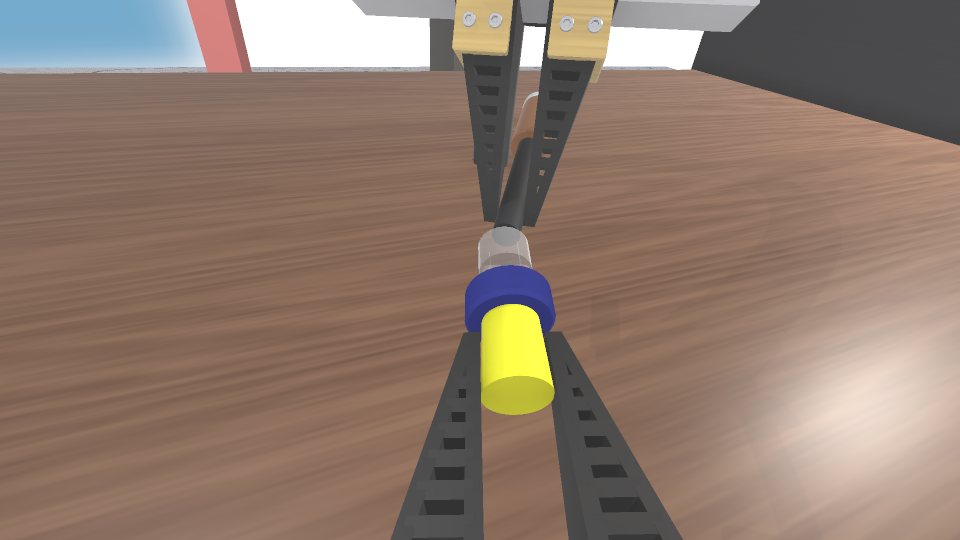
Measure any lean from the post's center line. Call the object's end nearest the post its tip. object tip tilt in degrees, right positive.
-13

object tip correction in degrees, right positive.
13

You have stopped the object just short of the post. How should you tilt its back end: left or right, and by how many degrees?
Left, 13°
